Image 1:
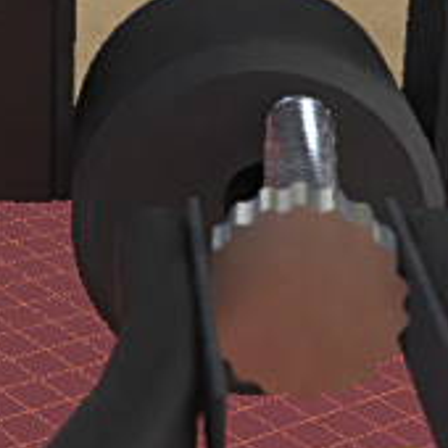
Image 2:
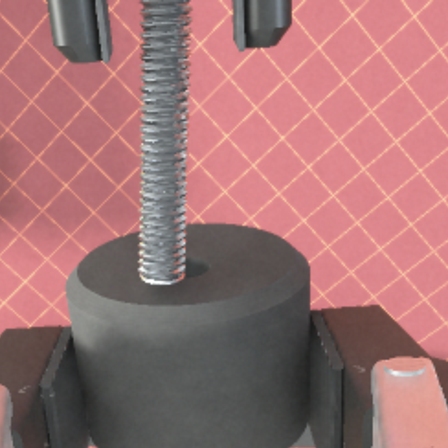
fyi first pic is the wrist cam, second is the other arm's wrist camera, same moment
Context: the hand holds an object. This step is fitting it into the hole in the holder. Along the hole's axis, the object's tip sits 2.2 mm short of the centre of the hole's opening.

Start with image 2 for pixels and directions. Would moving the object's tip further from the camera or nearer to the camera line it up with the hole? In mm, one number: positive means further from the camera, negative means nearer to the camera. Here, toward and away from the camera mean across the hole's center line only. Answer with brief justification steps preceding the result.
Image 2: leading end at [161, 276], hole at [183, 267]
Image 1: leading end at [299, 126], hole at [264, 201]
Let g be the gap along the axis, d the offset away from image 2's camera, and s the offset to the right in image 2
s ≈ -3.0 mm
In image 2 it looks -0.9 mm out along the axis: 0.93 g + 0.37 d = -0.9
In image 1 it looks -5.6 mm out along the axis: 0.39 g + 0.9 d - 0.2 s = -5.6
Solving: g = 2.1 mm, d = -7.8 mm
Final answer: 7.8
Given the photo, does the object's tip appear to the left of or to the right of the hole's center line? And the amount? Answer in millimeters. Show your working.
Leading end at [161, 276], hole at [183, 267]
Gap along the axis ≈ 2.2 mm
Pushed straight in, it lands at [163, 292]
Its miss has a component of 22.2 px to the left
Scale that way ≈ 7.52 px/mm
Offset = 22.2 / 7.52 = 3.0 mm
Final answer: Left, 3.0 mm
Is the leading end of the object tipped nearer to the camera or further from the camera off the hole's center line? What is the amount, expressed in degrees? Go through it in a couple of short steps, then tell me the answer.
Leading end at [161, 276]
30 mm back along its center line: [166, 15]
If it were straight, that would be at [135, 15]
The difference has a component of 0.6 px nearer to the camera
At about 1.13 px/mm, that's 0.6 / 1.13 = 0.5 mm
Its tail end leans asin(0.5 / 30) = 1° that way, so its leading end points further from the camera
Final answer: Further, 1°
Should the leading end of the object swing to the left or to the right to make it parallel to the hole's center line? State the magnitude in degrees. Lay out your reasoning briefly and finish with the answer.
Leading end at [161, 276]
30 mm back along its center line: [166, 15]
If it were straight, that would be at [135, 15]
The difference has a component of 30.0 px to the right
At about 9.28 px/mm, that's 30.0 / 9.28 = 3.2 mm
Its tail end leans asin(3.2 / 30) = 6° that way, so its leading end points to the left
Final answer: Right, 6°
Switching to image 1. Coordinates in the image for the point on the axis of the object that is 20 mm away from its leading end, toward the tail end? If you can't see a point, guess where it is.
[301, 211]
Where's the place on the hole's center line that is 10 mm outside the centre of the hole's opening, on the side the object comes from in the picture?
[275, 247]
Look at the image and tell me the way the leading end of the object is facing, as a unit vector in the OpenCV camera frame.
[0.11, -0.18, 0.98]
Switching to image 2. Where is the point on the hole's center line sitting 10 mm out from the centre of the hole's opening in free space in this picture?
[177, 195]
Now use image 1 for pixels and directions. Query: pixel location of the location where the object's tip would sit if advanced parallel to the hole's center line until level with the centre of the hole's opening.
[297, 117]
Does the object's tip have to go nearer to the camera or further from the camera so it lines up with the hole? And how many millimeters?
Further, 6.9 mm
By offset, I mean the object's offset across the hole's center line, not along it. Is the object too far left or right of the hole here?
right
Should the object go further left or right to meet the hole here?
left
